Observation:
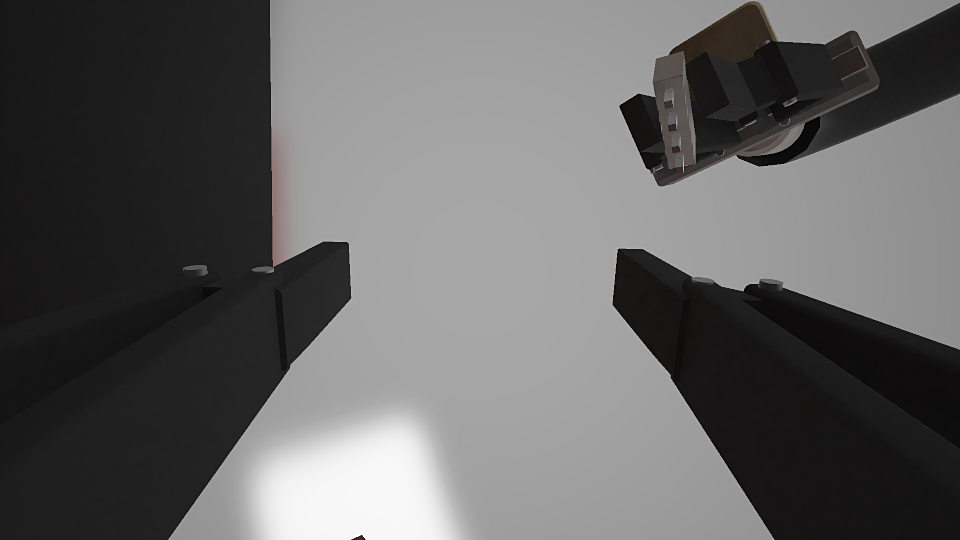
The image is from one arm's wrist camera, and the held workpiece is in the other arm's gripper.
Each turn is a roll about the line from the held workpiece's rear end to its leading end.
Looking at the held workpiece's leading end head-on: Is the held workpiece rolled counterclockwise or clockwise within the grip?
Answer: Clockwise
